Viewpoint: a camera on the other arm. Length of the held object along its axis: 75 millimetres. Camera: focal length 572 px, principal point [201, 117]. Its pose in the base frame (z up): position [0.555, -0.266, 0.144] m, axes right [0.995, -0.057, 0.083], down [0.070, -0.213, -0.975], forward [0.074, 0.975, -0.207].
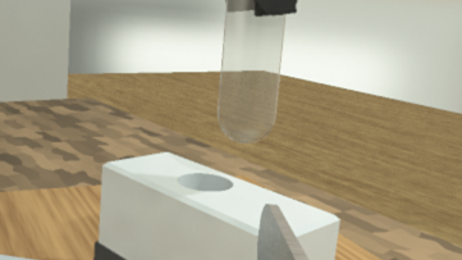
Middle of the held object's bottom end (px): [243, 142]
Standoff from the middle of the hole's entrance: 20.9 mm
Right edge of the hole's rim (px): [233, 184]
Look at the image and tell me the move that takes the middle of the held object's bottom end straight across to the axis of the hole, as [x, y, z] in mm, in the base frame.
[-13.8, 8.3, 0.0]
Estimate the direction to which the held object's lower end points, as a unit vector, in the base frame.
[0.01, -0.01, -1.00]
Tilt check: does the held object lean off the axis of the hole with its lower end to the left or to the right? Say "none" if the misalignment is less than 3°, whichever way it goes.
none
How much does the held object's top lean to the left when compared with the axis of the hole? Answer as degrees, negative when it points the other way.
1
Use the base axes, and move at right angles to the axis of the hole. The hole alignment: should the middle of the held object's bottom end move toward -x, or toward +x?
-x
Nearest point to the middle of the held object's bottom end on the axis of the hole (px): [209, 135]
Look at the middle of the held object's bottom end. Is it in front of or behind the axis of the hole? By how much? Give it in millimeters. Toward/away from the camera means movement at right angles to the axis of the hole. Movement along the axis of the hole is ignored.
In front, 6.5 mm
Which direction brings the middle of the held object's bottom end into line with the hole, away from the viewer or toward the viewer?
Away
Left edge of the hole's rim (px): [177, 179]
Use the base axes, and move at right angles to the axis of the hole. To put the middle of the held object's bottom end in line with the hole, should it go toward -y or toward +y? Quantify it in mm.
+y, 8.3 mm
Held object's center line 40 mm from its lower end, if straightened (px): [253, 45]
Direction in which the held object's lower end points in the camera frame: [-0.07, 0.98, 0.20]
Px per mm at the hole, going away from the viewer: 0.7
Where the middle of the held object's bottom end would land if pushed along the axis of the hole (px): [239, 190]
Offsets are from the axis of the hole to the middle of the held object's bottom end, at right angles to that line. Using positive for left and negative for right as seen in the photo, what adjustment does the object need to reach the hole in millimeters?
+14.7 mm
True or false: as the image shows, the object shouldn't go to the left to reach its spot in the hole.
False
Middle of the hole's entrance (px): [205, 181]
